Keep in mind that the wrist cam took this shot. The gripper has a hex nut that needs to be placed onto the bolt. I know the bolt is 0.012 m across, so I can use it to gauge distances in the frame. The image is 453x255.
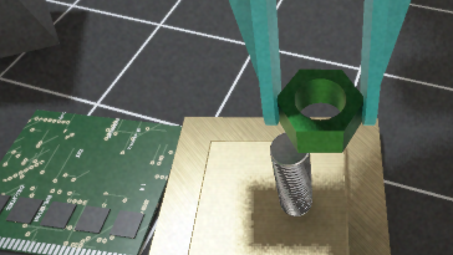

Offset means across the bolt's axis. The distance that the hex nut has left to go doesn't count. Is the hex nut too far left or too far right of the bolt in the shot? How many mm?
Right, 9.1 mm
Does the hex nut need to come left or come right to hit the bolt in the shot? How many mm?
Left, 9.1 mm
